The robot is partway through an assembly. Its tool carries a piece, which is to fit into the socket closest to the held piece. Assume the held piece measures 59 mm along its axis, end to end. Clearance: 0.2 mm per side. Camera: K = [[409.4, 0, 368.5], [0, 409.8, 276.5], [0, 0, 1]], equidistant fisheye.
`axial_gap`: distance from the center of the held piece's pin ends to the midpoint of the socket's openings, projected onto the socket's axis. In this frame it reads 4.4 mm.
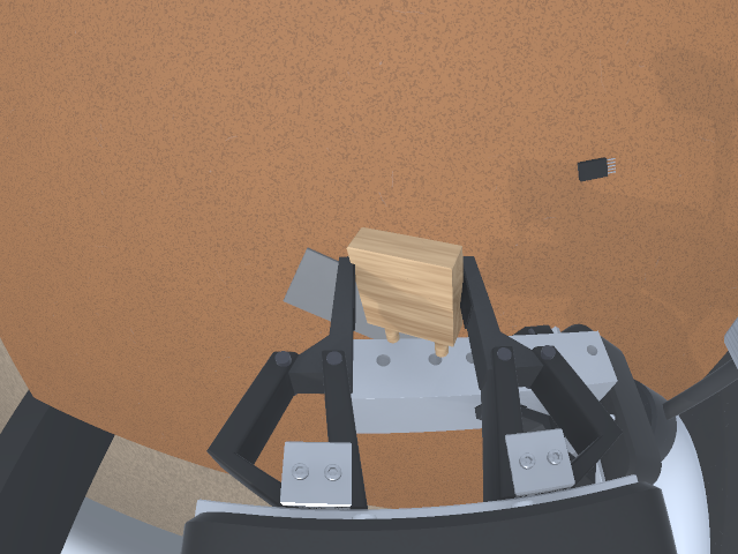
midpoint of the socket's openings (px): [409, 359]
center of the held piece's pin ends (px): [417, 345]
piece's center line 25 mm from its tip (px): [412, 310]
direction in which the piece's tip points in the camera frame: [0.17, 0.69, 0.70]
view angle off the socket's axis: 33°
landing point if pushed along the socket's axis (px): [416, 350]
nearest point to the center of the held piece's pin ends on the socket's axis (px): [410, 354]

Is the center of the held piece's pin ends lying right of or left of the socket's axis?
right

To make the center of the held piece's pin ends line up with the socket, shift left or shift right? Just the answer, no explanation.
left

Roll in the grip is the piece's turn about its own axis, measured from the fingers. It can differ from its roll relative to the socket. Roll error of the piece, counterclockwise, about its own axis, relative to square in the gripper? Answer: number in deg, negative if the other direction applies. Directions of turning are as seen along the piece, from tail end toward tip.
-27

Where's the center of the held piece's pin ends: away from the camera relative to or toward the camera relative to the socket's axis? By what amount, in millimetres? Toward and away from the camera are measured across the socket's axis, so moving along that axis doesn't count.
away, 5.4 mm

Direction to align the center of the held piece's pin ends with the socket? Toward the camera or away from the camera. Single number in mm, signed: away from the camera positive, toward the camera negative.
-5.4

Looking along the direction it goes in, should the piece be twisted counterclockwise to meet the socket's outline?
Yes.

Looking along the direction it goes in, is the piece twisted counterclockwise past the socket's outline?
No.

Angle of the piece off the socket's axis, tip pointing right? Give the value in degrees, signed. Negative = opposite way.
10

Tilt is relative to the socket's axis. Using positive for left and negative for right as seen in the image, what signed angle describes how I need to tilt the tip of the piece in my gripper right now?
10°
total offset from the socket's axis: 5.9 mm
